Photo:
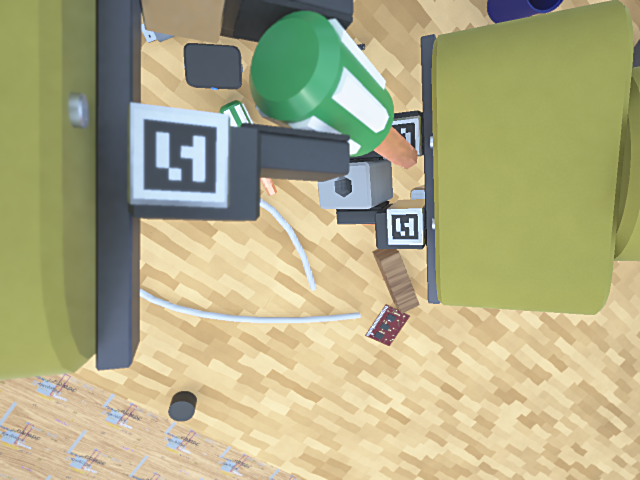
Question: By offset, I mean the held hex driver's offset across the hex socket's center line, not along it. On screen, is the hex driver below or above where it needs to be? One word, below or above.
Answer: above
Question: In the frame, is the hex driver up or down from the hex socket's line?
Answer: It's up from the line in the frame.
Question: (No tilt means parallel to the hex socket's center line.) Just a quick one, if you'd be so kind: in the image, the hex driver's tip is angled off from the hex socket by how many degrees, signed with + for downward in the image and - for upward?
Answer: +14.5°
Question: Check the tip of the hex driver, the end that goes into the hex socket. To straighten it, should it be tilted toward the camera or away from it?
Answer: Toward the camera
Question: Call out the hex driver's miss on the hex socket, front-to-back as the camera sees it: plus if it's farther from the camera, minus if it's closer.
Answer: -34.1 mm
